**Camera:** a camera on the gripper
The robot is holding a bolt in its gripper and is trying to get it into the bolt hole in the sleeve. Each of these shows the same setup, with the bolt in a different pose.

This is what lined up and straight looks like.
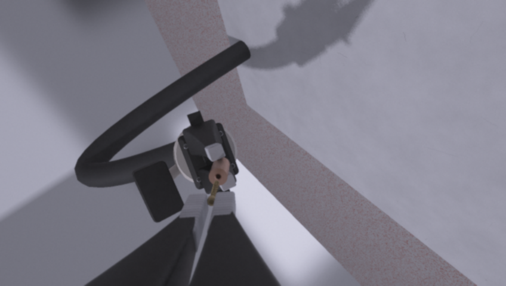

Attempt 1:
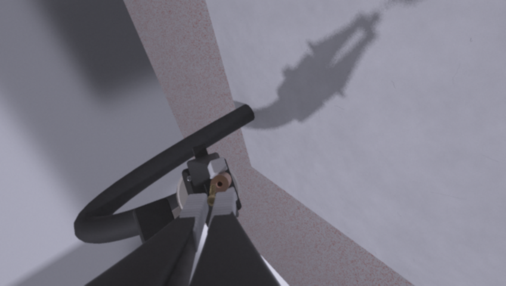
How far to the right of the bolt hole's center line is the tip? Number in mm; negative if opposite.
-2.7
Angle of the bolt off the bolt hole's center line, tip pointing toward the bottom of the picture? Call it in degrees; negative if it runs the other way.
-9
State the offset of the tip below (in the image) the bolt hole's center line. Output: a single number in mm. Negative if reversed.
0.1
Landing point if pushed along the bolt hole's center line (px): [215, 184]
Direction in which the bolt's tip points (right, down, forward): [-0.12, -0.13, 0.98]
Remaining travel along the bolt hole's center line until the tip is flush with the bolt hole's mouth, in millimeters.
Hard to tell from nearly end-on: probably 0 to 18 mm. A look from the side would settle it.

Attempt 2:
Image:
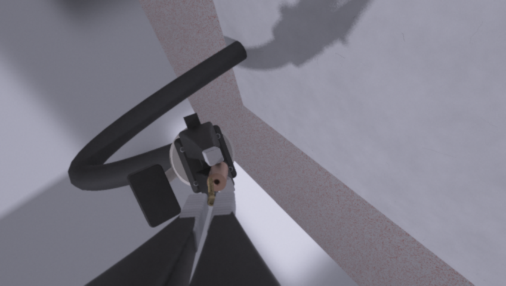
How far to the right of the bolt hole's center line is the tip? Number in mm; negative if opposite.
-3.8
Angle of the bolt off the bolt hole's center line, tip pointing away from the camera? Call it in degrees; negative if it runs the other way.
-3
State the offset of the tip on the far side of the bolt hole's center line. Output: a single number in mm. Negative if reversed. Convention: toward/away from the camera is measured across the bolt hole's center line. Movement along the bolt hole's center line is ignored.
-2.0
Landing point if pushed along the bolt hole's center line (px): [211, 177]
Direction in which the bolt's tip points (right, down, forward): [-0.18, -0.33, 0.93]
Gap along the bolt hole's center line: 3.0 mm

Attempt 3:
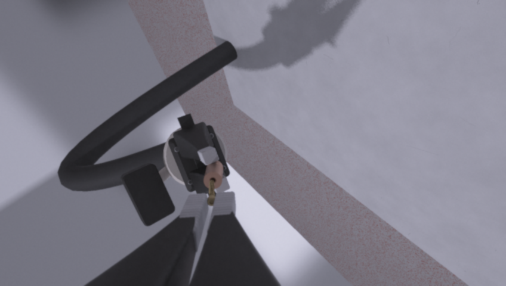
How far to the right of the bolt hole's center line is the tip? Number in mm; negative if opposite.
-0.5
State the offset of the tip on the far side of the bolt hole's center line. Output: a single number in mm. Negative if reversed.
-3.0
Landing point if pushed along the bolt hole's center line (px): [212, 175]
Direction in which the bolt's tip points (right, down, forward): [-0.15, -0.25, 0.96]
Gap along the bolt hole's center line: 10.4 mm

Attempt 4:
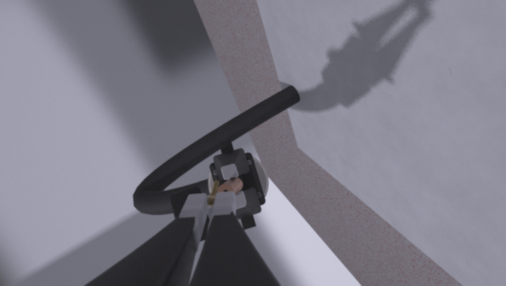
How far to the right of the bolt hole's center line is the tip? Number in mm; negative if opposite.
-0.3
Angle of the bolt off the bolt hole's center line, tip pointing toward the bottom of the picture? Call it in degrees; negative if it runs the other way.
-10
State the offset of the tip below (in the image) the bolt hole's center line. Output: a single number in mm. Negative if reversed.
-9.9
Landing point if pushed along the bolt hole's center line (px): [225, 177]
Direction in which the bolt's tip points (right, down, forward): [-0.03, -0.24, 0.97]
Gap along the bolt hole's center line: 16.1 mm

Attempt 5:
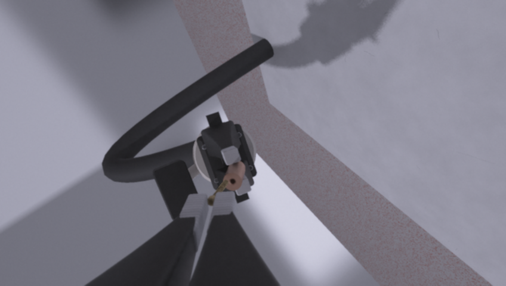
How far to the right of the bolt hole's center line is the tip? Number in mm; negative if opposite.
-3.4
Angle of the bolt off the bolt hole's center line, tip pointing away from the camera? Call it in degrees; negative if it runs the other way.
-4
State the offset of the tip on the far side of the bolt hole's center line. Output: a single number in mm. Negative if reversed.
-1.3
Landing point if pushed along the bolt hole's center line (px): [227, 177]
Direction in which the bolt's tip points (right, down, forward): [0.21, -0.26, 0.94]
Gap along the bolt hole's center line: 6.0 mm

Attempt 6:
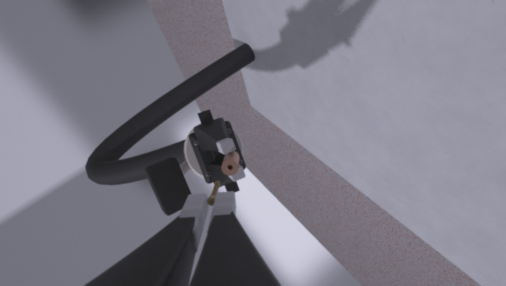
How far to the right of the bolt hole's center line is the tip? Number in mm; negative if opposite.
-5.1
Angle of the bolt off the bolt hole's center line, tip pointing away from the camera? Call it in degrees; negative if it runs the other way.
0
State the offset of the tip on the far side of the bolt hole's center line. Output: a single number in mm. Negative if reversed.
1.8
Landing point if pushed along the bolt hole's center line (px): [221, 168]
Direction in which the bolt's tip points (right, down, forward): [-0.01, -0.23, 0.97]
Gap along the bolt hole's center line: 25.5 mm

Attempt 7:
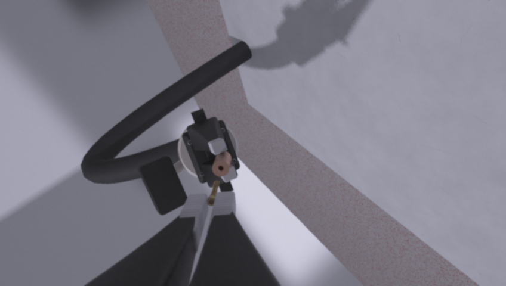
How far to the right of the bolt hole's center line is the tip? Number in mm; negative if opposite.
-0.1
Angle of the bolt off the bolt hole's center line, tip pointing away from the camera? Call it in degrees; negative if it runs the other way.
0
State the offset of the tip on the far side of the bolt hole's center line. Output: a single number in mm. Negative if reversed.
0.0
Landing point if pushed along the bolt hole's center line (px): [220, 168]
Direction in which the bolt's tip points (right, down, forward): [-0.03, -0.24, 0.97]
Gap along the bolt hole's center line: 23.4 mm
